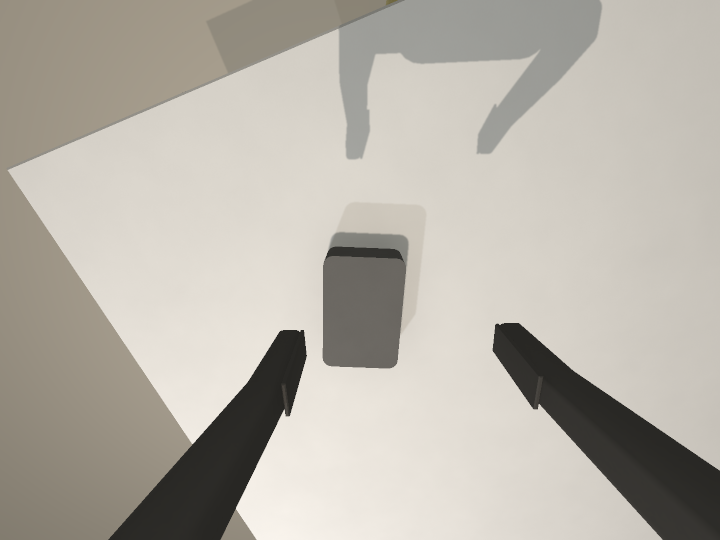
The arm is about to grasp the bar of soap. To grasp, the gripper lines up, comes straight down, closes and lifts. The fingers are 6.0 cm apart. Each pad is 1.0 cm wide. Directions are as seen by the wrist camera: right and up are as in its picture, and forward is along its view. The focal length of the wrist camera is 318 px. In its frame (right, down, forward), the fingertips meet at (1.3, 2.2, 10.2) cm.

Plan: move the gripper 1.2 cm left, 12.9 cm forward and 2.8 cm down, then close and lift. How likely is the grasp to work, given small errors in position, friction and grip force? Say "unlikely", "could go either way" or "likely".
likely
